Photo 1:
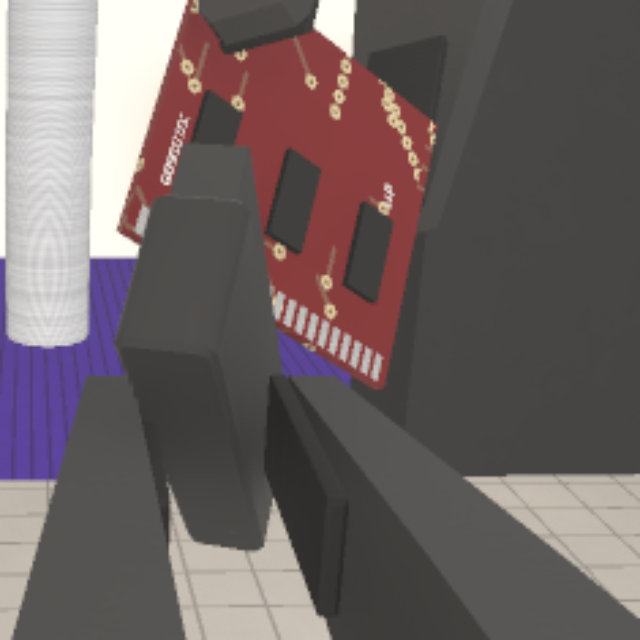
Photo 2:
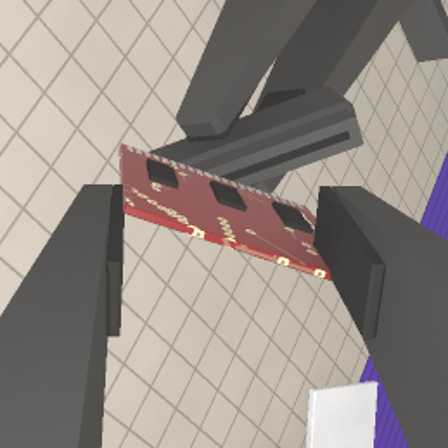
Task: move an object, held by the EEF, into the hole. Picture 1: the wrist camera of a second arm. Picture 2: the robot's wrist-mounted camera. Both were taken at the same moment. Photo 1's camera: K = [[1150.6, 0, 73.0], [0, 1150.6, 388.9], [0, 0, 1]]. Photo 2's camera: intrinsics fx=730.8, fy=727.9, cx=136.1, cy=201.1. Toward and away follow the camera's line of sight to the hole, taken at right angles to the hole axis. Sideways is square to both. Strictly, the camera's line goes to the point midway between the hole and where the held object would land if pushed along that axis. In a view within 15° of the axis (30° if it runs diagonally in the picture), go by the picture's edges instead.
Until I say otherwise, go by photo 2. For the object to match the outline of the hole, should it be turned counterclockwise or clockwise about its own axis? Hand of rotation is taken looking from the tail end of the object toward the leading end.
Counterclockwise
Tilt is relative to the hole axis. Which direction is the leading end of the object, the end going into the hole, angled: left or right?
left
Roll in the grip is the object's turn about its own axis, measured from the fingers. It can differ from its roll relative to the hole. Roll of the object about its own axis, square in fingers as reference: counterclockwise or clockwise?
Clockwise
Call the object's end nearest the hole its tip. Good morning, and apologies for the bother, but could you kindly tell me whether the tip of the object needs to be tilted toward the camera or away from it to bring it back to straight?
Toward
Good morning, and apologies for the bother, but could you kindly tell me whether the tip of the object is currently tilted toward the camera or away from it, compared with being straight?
Away
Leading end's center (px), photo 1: [258, 315]
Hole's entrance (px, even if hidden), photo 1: [240, 280]
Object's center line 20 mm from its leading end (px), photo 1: [292, 179]
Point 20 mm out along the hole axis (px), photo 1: [270, 145]
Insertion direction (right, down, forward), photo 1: [-0.25, 0.88, -0.41]
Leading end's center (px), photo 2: [213, 178]
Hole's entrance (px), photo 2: [251, 169]
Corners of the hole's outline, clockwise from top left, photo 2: [155, 199], [348, 130], [350, 138], [158, 207]
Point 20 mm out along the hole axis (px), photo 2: [266, 203]
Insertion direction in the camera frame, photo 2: [0.00, -0.37, 0.93]
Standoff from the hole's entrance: 1 mm
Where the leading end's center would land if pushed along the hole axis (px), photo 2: [213, 177]
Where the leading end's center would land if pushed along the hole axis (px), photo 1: [257, 318]
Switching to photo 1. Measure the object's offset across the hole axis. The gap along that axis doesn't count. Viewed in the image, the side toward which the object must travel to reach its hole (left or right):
Left
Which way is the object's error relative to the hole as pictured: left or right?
Right
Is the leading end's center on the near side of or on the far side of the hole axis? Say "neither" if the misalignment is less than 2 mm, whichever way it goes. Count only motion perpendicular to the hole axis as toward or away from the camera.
Far side
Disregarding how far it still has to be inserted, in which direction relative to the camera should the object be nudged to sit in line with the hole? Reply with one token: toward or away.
toward
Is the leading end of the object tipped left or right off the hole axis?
Left
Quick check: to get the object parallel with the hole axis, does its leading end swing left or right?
Right
